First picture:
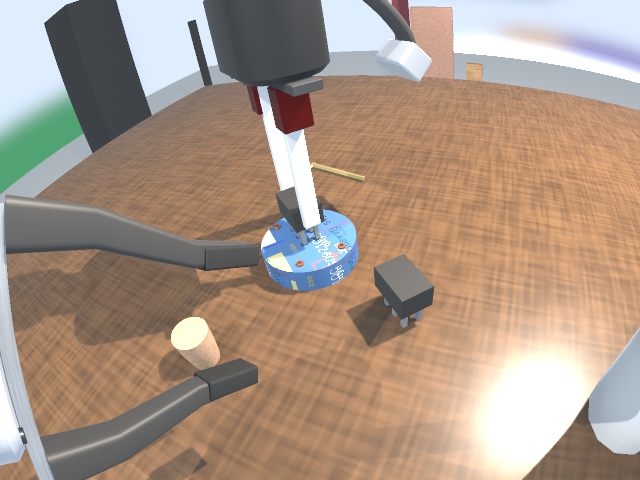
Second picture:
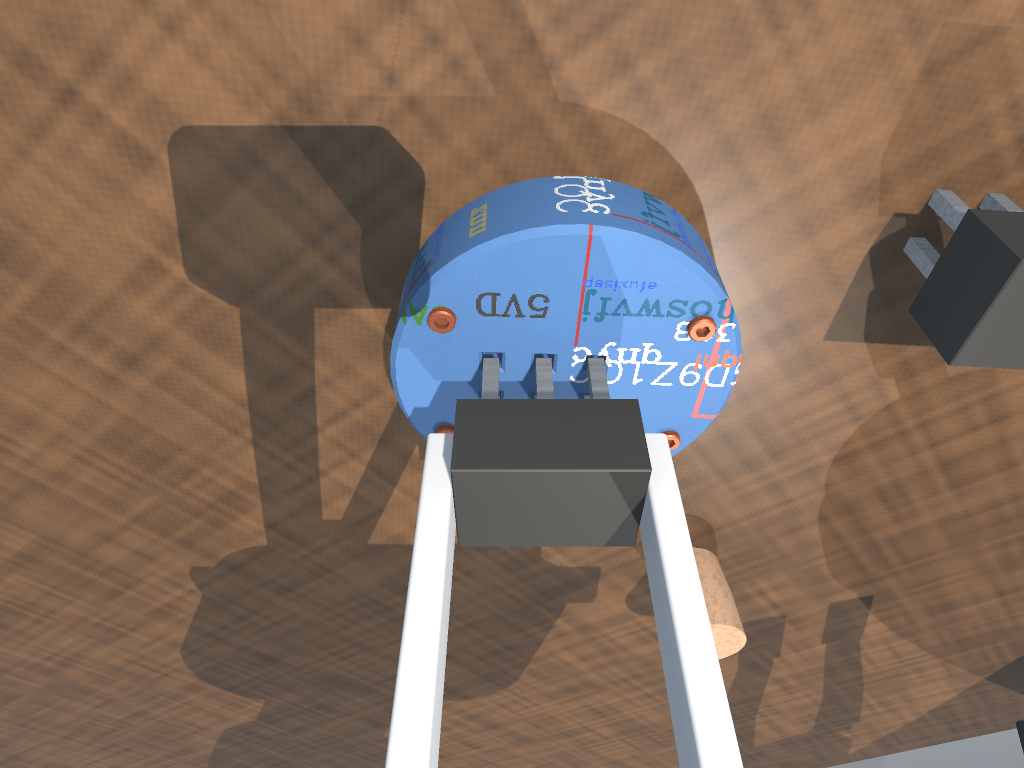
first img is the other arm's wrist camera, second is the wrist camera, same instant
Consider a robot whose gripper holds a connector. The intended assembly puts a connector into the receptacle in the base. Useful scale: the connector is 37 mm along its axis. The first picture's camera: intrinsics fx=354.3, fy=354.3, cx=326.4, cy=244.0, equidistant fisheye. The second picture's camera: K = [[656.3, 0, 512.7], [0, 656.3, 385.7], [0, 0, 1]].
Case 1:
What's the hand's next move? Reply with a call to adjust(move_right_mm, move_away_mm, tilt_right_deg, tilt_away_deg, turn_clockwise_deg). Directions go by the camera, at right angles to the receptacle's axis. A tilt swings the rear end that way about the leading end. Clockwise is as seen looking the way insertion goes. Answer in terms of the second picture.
adjust(-0.1, 0.1, 0, 0, 2)
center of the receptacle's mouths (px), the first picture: (305, 233)
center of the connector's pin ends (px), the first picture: (305, 233)
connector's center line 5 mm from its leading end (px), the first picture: (304, 228)
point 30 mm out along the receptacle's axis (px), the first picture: (298, 204)
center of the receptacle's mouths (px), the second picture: (542, 382)
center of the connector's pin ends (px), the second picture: (542, 382)
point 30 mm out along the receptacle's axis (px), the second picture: (546, 482)
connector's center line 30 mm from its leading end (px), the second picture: (547, 482)
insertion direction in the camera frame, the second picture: [0.00, -0.68, 0.73]
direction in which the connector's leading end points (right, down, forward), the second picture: [0.00, -0.68, 0.73]
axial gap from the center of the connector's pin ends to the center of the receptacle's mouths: 0.2 mm
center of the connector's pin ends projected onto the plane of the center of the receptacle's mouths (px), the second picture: (542, 382)
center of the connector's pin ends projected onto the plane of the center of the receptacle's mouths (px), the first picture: (305, 233)
